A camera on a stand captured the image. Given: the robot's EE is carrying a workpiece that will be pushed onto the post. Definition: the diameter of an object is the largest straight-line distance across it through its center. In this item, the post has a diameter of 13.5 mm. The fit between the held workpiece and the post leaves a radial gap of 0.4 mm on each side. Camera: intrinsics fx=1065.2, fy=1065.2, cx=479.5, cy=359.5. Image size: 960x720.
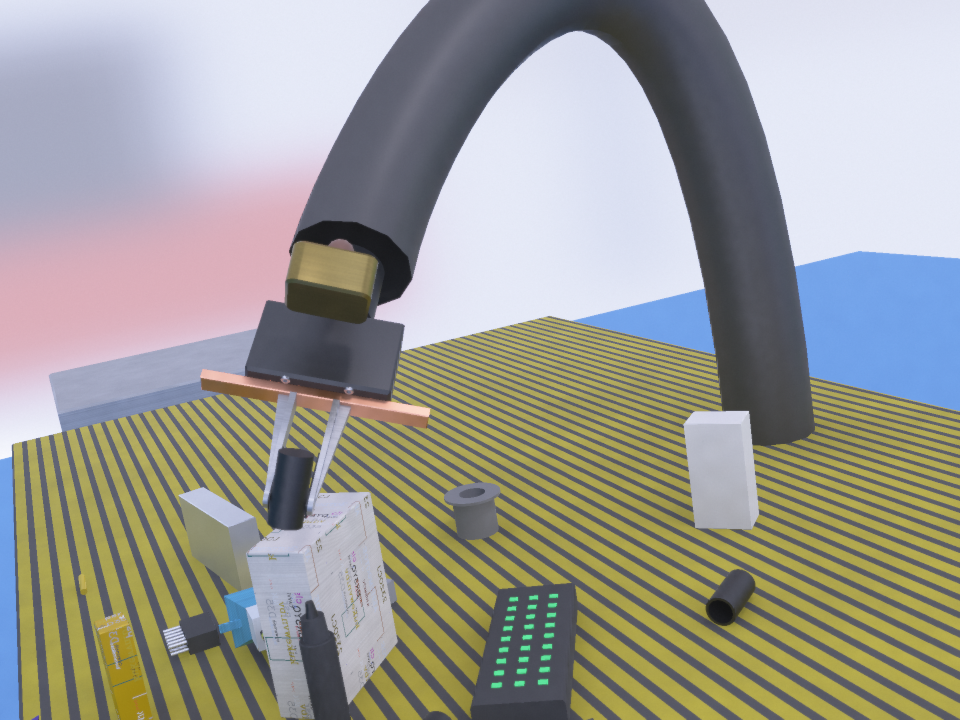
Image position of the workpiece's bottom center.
(284, 524)
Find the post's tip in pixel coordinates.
(309, 601)
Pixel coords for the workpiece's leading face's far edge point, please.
(283, 519)
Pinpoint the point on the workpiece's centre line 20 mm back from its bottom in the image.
(291, 486)
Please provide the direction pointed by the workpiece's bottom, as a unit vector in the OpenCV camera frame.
[-0.18, 0.98, 0.12]
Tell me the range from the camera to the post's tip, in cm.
56.0 cm
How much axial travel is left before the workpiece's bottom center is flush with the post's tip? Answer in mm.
43.6 mm
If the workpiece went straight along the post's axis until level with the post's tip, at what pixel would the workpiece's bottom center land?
(301, 605)
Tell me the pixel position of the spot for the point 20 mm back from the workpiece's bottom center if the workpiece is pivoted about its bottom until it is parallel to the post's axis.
(276, 487)
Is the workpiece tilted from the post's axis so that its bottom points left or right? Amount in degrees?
20° left
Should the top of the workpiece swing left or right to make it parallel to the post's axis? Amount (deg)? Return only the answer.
20° left
